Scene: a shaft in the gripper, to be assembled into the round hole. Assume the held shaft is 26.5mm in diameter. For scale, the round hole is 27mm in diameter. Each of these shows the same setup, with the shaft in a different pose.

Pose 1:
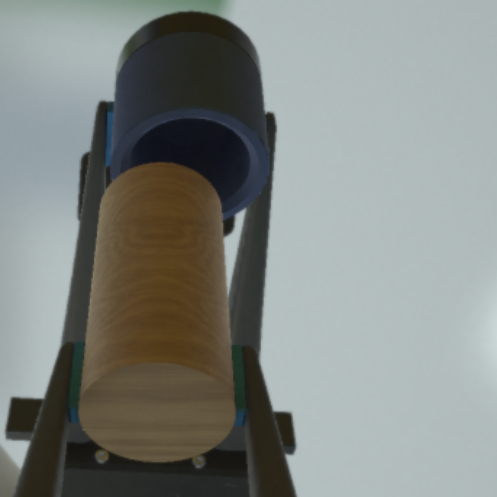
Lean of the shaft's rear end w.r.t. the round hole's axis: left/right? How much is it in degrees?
0°
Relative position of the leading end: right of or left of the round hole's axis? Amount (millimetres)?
6.3 mm left
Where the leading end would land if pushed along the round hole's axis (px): (161, 182)

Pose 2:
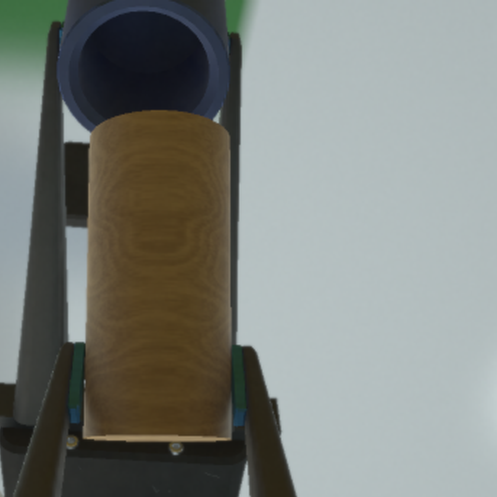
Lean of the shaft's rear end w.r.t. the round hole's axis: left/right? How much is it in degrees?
1° right
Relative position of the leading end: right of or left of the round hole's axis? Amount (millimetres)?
3.6 mm right
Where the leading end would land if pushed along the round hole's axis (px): (160, 84)

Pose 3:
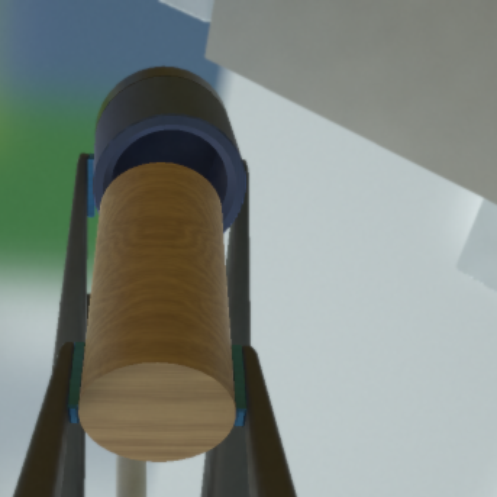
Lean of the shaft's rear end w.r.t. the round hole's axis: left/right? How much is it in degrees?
5° left
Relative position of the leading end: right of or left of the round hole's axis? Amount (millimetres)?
2.7 mm left
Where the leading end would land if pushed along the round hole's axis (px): (158, 191)

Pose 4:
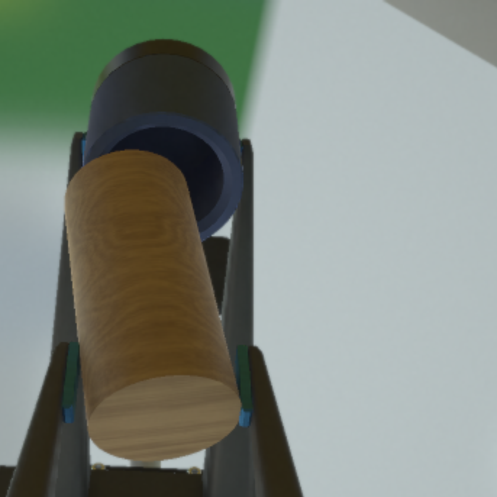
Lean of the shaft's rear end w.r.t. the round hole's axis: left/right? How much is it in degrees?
9° right
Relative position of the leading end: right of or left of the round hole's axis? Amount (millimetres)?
7.4 mm left
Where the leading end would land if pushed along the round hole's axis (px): (127, 187)

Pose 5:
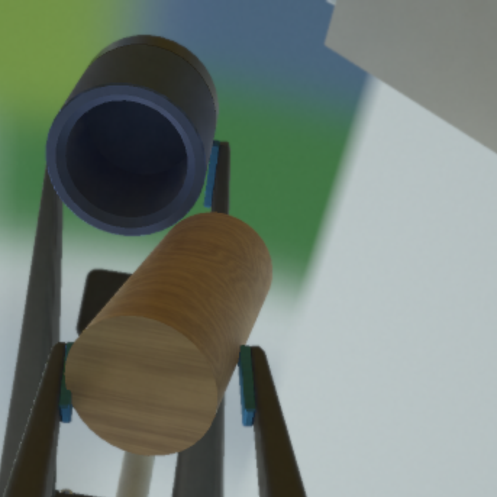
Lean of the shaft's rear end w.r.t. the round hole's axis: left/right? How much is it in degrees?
10° left
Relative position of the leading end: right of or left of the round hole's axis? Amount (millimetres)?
25.0 mm right
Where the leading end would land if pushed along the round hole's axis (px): (215, 259)

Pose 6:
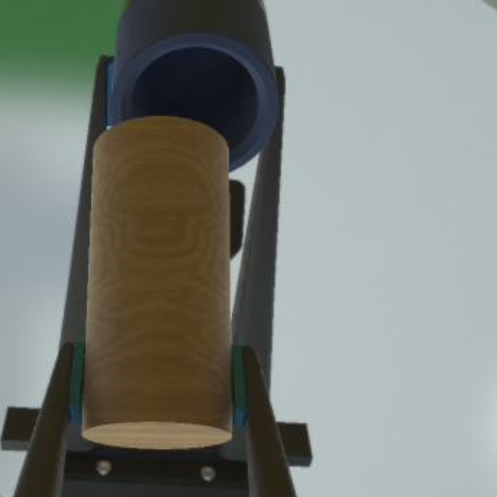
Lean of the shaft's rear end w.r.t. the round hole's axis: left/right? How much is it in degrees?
1° left
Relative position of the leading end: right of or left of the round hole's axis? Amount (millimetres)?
6.7 mm left
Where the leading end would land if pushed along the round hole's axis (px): (161, 112)
